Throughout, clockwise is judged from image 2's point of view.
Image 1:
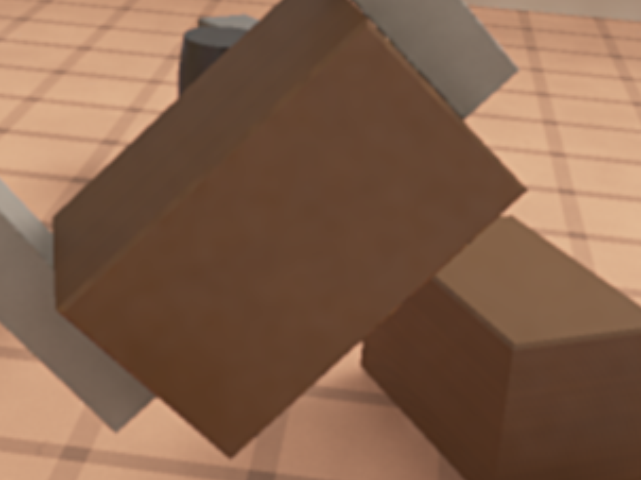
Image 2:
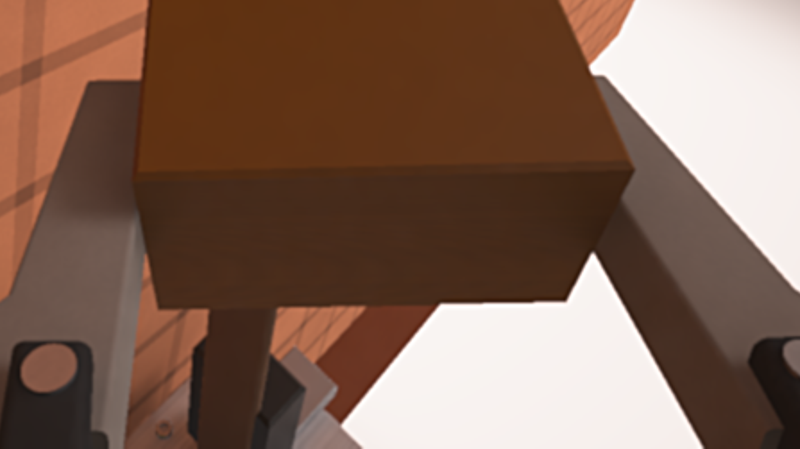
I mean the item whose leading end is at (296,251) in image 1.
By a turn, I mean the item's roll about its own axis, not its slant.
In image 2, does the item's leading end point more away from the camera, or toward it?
Away
